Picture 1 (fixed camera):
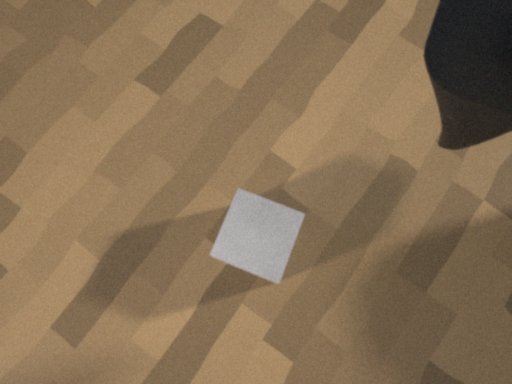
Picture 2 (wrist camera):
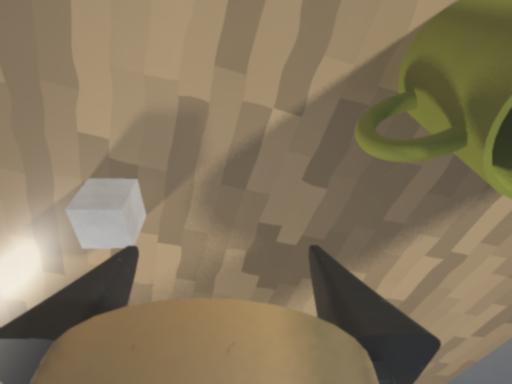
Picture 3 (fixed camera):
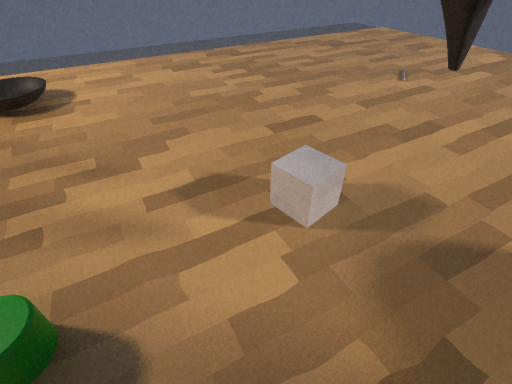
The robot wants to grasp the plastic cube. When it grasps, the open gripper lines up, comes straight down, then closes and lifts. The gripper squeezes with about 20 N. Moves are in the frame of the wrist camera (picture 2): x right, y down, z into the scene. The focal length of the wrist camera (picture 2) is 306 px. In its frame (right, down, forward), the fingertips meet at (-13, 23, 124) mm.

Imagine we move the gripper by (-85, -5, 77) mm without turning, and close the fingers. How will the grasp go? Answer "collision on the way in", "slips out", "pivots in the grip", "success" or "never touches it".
success

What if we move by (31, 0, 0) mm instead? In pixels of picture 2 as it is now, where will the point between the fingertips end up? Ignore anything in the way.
(301, 249)

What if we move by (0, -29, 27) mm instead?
(229, 179)
